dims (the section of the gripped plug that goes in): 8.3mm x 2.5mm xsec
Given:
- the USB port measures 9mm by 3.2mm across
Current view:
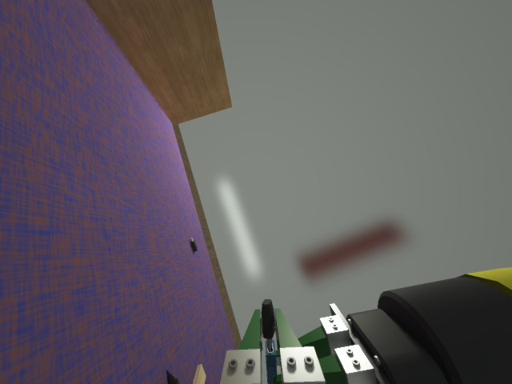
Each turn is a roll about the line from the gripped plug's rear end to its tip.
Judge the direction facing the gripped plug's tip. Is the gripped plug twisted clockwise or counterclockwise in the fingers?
counterclockwise
